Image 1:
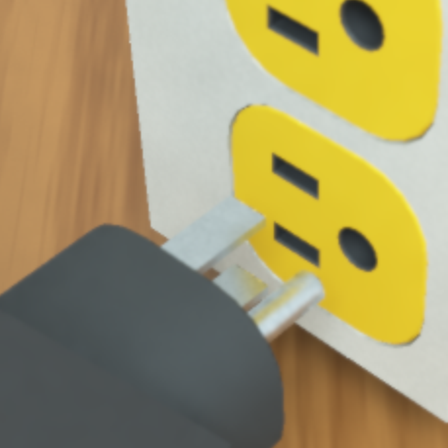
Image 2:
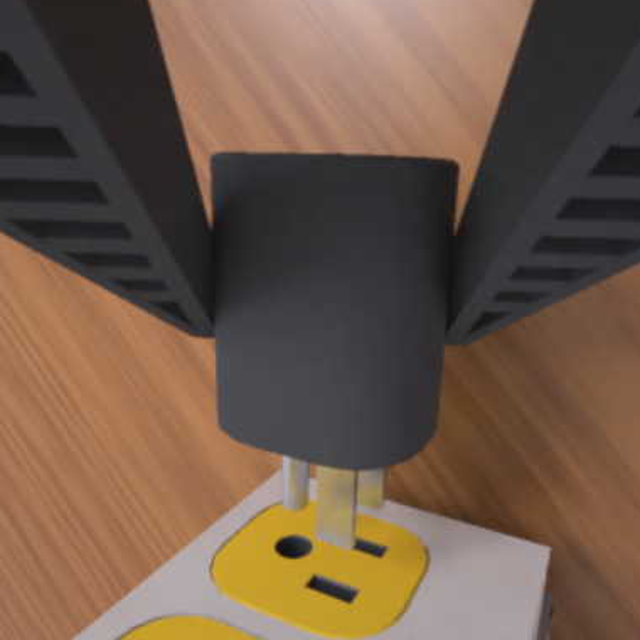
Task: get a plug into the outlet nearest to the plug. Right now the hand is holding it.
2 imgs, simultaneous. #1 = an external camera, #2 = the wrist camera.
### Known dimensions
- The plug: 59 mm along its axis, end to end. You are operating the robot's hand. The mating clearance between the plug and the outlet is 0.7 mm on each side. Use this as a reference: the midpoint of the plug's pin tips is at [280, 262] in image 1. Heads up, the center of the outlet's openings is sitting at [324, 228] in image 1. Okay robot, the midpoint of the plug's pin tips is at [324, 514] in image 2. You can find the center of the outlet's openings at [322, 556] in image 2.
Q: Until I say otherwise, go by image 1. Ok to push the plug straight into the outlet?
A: Yes. It's lined up and straight, so slide it straight in.
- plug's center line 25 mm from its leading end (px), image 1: [143, 369]
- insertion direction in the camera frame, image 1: [0.67, -0.55, 0.50]
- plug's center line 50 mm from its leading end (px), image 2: [333, 219]
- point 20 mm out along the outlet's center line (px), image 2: [325, 454]
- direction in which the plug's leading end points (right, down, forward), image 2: [-0.03, 0.96, 0.27]
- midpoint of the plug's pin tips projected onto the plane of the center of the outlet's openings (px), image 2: [323, 557]
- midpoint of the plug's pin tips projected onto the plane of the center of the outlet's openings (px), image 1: [323, 228]
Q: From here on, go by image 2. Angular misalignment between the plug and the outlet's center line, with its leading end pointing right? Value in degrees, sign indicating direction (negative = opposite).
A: 0
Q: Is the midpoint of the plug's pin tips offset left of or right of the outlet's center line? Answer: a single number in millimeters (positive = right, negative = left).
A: 0
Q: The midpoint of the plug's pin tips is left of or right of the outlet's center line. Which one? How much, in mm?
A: 0 mm
